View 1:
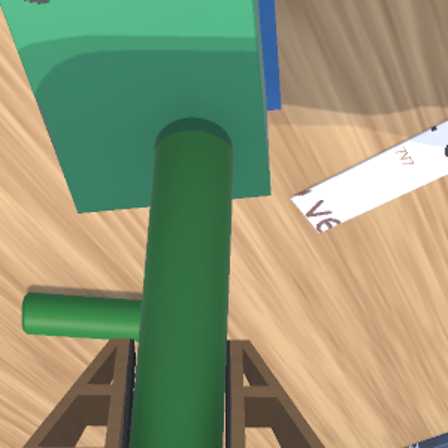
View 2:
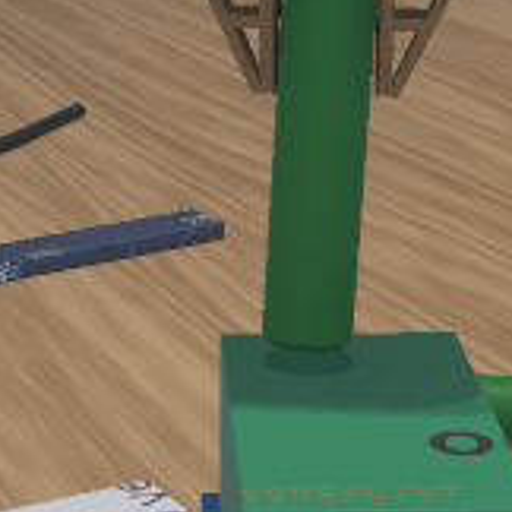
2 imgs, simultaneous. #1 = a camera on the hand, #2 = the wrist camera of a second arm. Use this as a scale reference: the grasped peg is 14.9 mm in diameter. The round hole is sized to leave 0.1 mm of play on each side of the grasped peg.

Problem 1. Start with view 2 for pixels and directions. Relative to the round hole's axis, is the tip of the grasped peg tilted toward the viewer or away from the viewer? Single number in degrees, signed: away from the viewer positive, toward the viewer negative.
-10
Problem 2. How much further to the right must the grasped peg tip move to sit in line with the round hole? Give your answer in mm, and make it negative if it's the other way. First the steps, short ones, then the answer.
Tip at (306, 345), round hole at (308, 359)
Gap along the axis ≈ 3.2 mm
Pushed straight in, it lands at (305, 364)
Its miss has a component of 2.2 px to the left
Scale that way ≈ 6.09 px/mm
Offset = 2.2 / 6.09 = 0.4 mm
So: +0.4
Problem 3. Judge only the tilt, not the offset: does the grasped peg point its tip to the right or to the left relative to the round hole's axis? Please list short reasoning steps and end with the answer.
Tip at (306, 345)
50 mm back along its center line: (327, 31)
If it were straight, that would be at (314, 36)
The difference has a component of 13.7 px to the right
At about 6.47 px/mm, that's 13.7 / 6.47 = 2.1 mm
Its tail end leans asin(2.1 / 50) = 2° that way, so its tip points to the left
So: Left
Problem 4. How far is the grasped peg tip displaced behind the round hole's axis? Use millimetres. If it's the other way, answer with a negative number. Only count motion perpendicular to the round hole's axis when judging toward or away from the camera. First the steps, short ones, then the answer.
View 2: tip at (306, 345), round hole at (308, 359)
View 1: tip at (194, 152), round hole at (193, 150)
Let g be the gap along the axis, d the offset away from view 2's camera, and s the offset to the right in view 2
s ≈ -0.4 mm
In view 2 it looks 2.3 mm out along the axis: 0.94 g + 0.34 d = 2.3
In view 1 it looks 0.4 mm out along the axis: 0.65 g + 0.76 d + 0.06 s = 0.4
Solving: g = 3.3 mm, d = -2.2 mm
So: -2.2
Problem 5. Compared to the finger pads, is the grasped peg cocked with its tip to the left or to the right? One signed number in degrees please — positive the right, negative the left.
-2
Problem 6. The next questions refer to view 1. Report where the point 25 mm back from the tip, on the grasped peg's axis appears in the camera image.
(187, 267)
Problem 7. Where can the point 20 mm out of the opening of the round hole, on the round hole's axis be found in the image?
(191, 226)
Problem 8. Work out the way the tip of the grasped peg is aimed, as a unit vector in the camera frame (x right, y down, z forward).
[0.04, -0.92, 0.38]
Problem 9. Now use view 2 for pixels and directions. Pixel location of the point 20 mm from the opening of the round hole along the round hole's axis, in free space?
(311, 242)
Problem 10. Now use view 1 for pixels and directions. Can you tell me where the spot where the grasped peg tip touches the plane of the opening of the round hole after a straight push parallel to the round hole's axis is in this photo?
(194, 141)
